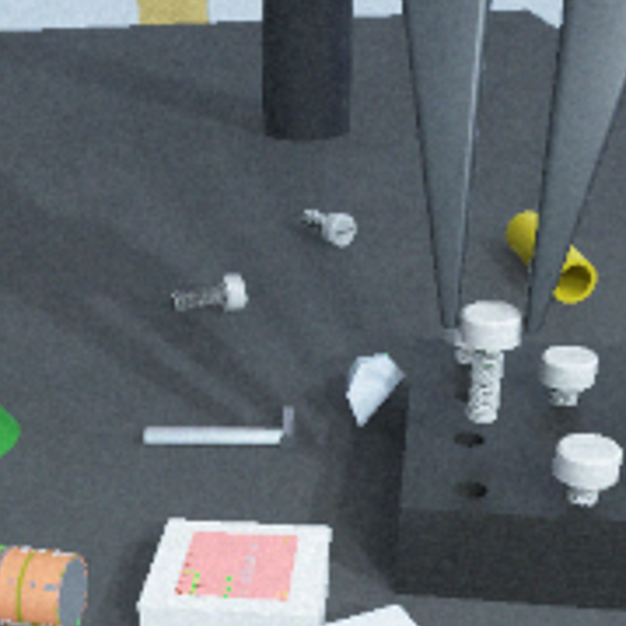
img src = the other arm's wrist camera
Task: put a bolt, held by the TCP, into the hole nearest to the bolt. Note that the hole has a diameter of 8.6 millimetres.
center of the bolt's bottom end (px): [481, 416]
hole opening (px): [469, 439]
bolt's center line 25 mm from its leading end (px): [490, 329]
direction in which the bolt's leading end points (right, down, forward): [0.04, 0.84, 0.55]
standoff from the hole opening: 0.8 cm
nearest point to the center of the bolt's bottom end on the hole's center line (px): [471, 412]
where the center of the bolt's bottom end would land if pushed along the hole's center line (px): [478, 443]
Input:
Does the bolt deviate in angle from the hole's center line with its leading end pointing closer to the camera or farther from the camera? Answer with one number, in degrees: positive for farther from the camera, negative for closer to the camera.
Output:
0.0
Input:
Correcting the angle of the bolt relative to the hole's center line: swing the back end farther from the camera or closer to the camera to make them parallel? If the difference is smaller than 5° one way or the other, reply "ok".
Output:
ok
